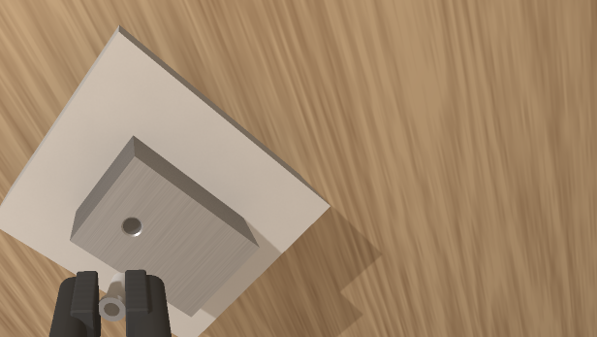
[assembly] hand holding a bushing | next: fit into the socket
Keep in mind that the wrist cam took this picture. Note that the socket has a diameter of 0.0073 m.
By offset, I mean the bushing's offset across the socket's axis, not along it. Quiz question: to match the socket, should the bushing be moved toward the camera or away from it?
Toward it
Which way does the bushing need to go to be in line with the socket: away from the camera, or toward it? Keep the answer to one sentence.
It needs to go toward the camera.
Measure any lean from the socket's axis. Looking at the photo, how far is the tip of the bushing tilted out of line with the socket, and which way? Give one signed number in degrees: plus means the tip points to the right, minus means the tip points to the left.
10°
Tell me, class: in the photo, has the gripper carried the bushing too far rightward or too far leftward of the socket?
It has carried it too far leftward.
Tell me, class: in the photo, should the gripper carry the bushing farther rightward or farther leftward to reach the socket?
It should carry it farther rightward.
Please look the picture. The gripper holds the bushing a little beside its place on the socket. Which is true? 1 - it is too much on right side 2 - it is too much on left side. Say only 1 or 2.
2
